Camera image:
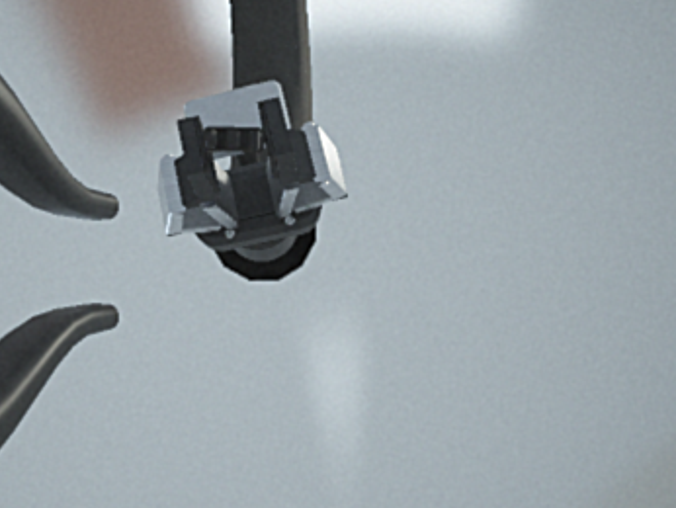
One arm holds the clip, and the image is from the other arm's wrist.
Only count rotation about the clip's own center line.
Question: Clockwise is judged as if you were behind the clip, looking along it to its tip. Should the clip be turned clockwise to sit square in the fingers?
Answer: yes
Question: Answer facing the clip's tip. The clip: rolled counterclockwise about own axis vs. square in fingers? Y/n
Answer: no
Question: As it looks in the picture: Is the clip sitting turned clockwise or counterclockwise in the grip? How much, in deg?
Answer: 15 degrees clockwise
